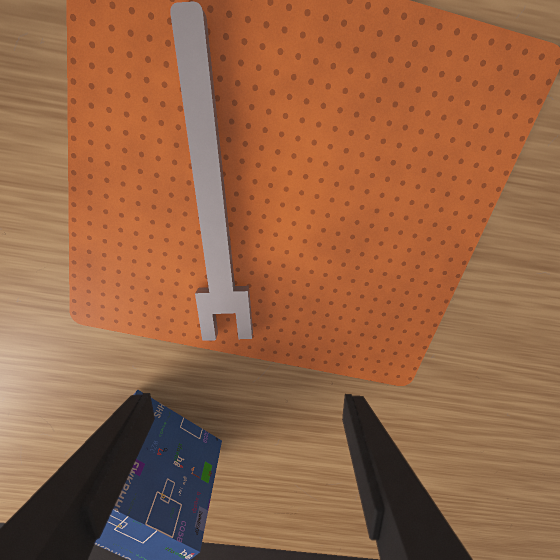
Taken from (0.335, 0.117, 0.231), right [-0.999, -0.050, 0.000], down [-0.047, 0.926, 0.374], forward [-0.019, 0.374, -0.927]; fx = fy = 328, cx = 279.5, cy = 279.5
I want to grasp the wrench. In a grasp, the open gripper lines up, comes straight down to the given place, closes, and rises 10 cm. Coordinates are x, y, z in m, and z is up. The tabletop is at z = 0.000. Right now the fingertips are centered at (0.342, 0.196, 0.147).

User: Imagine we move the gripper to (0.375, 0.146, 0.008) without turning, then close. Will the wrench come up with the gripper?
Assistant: Yes.

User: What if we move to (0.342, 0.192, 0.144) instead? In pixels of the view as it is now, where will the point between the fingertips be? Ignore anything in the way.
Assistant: (249, 390)

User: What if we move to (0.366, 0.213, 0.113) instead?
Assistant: (199, 379)

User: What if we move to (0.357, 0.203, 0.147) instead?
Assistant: (200, 420)

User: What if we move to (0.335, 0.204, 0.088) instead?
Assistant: (271, 334)

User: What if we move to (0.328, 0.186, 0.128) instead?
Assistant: (290, 350)

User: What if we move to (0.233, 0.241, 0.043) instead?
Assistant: (421, 352)

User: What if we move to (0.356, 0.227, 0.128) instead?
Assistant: (217, 431)

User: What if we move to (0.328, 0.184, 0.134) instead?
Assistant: (292, 356)
